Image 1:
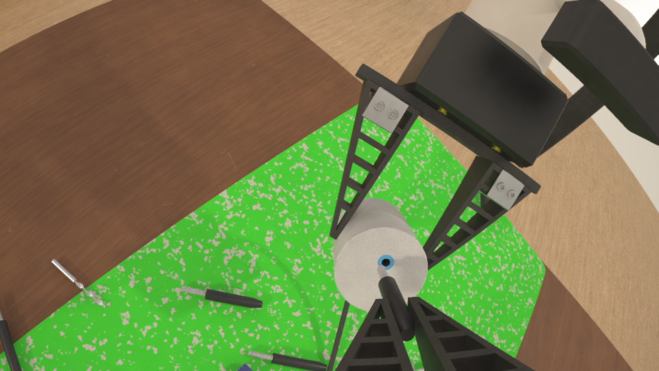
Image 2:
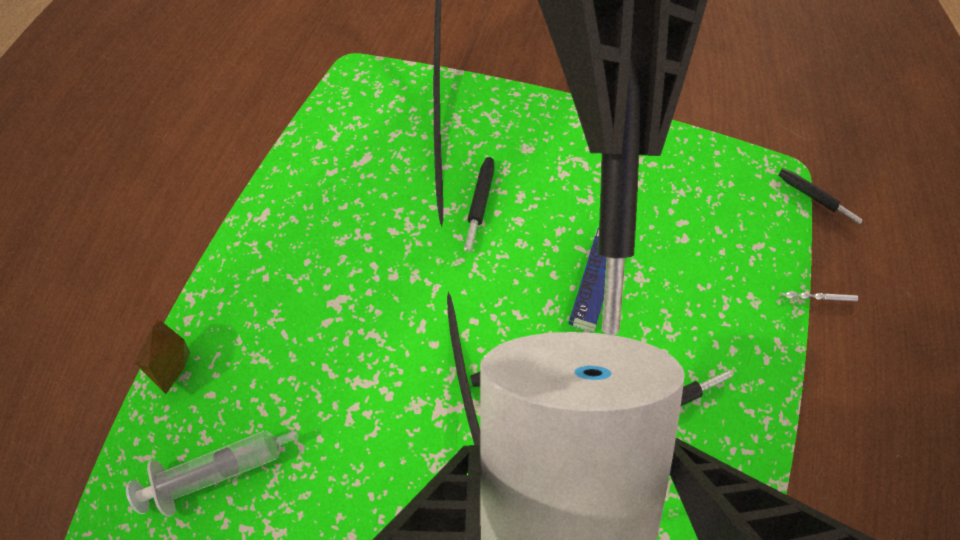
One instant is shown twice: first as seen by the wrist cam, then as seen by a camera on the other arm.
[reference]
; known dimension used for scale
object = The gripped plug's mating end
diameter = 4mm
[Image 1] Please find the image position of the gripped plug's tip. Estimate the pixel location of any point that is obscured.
(380, 268)
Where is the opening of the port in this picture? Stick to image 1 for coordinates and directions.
(385, 262)
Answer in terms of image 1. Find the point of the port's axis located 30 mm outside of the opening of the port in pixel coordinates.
(395, 291)
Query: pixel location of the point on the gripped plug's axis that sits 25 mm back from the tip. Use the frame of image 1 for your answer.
(390, 291)
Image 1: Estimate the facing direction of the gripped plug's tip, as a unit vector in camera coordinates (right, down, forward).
[-0.02, -0.17, 0.98]
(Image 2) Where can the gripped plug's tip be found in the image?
(610, 333)
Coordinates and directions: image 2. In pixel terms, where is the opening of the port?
(592, 372)
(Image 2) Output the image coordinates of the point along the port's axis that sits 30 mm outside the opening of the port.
(600, 239)
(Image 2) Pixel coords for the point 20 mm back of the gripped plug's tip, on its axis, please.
(616, 244)
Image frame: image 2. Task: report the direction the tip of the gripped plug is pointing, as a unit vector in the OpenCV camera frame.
[0.00, 0.97, 0.26]
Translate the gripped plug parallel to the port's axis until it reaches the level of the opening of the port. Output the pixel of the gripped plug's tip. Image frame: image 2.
(607, 370)
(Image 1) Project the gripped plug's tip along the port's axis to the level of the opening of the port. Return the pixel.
(378, 260)
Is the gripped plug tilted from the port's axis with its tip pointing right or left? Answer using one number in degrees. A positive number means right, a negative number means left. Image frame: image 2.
-1
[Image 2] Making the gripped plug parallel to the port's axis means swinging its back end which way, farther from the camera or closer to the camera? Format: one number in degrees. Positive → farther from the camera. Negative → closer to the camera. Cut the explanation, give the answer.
3
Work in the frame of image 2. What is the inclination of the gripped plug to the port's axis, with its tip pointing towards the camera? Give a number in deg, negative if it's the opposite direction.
-3
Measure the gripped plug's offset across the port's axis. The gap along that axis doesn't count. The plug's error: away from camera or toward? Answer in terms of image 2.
Away from the camera.
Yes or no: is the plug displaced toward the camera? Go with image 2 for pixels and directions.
No
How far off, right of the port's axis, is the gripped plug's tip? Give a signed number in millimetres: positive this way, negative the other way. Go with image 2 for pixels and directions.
3.3
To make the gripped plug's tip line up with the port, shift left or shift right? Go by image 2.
left
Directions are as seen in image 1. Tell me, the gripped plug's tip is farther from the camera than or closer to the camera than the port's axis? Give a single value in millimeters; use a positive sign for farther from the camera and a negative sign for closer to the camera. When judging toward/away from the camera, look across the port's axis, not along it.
-2.1
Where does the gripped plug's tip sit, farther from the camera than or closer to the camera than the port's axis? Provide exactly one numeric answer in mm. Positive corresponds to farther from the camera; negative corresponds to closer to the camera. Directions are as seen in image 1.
-2.1
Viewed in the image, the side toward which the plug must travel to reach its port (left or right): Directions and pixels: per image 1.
Right
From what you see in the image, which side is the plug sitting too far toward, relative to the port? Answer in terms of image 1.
The left
